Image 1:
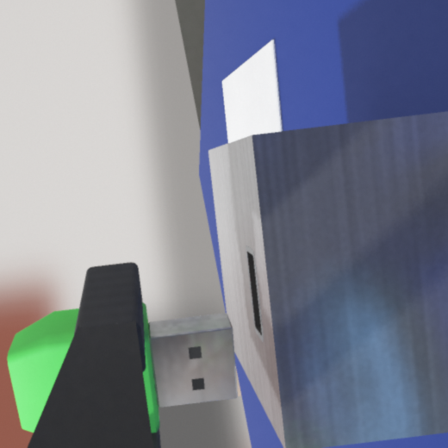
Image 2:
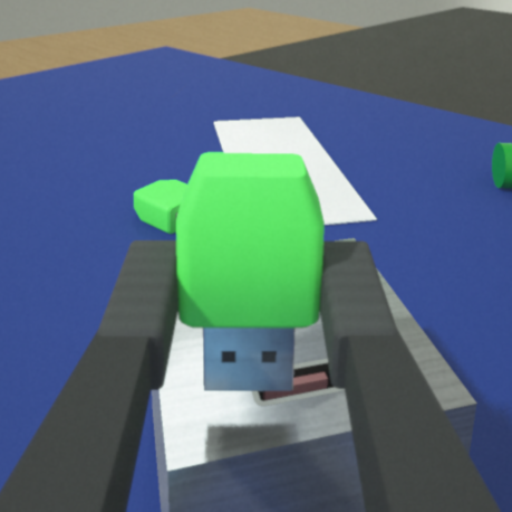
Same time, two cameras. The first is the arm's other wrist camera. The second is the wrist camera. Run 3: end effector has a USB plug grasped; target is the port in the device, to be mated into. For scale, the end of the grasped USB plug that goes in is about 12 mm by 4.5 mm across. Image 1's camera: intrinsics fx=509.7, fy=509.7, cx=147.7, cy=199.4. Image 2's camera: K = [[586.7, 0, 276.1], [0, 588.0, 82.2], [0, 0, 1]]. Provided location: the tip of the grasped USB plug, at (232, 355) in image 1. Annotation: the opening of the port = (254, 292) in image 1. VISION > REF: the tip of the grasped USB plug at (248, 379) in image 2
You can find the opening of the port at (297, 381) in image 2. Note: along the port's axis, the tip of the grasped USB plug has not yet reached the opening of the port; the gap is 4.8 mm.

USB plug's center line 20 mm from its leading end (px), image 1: (99, 371)
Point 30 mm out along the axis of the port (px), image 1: (61, 315)
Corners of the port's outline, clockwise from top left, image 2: (253, 376), (331, 362), (342, 386), (260, 402)
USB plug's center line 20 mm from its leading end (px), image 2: (250, 250)
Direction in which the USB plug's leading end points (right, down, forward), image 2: [-0.02, 0.96, 0.28]
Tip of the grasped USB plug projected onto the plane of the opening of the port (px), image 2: (248, 408)
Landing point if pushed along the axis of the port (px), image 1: (264, 351)
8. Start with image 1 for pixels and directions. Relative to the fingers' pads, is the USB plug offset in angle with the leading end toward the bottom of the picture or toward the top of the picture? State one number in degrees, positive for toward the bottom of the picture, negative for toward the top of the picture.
0
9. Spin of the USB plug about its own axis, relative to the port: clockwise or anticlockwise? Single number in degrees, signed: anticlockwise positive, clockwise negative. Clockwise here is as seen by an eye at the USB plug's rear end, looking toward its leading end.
-13
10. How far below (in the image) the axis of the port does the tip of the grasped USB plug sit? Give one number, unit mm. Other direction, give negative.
8.7
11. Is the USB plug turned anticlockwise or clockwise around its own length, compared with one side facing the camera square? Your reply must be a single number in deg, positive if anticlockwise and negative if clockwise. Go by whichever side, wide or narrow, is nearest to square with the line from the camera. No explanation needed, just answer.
-34
